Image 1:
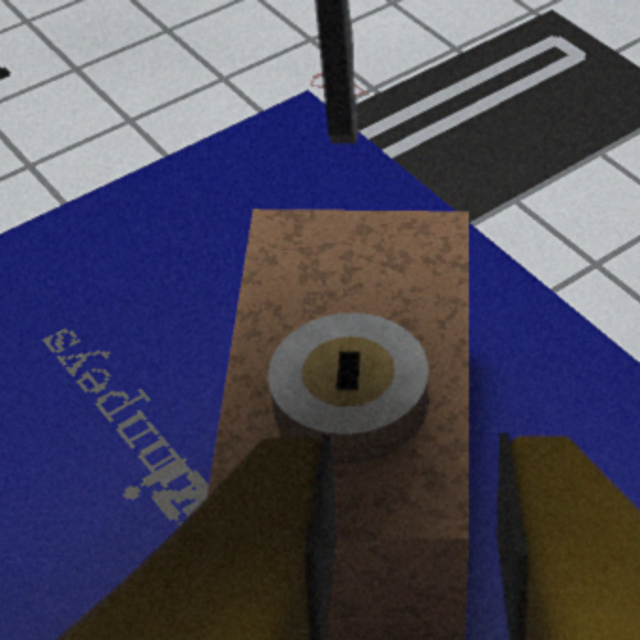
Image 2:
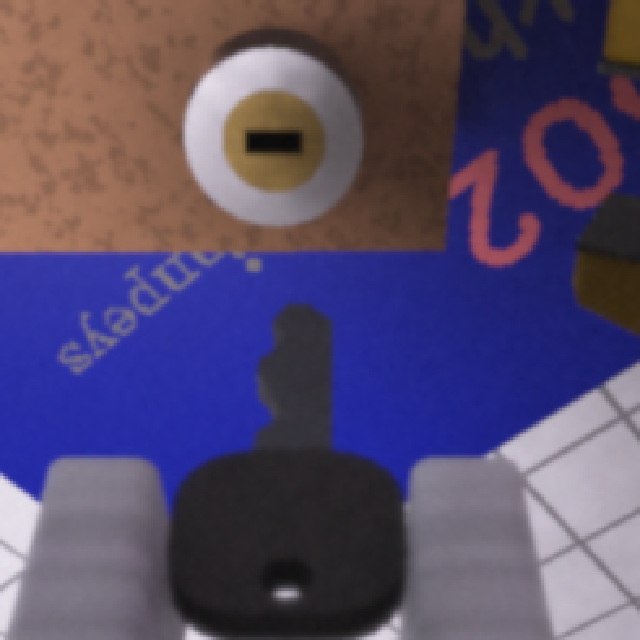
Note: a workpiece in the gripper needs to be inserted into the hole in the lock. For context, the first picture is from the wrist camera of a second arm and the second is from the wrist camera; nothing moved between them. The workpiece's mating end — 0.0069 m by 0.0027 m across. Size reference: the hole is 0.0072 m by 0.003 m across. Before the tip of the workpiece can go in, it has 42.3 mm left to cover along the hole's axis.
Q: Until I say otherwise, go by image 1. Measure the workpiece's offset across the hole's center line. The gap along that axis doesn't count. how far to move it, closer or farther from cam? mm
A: farther, 4.1 mm
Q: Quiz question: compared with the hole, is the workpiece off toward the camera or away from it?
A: Toward it
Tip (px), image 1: [344, 138]
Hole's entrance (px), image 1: [348, 370]
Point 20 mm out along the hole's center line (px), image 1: [339, 264]
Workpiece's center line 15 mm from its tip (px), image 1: [334, 12]
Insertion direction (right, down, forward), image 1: [0.00, 0.61, 0.80]
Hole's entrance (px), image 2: [273, 142]
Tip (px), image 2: [297, 315]
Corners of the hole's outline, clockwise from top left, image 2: [243, 130], [302, 130], [303, 154], [245, 154]
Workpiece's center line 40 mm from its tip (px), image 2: [285, 623]
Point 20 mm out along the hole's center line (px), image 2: [267, 223]
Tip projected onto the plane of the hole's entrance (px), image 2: [304, 123]
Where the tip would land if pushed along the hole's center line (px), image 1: [363, 392]
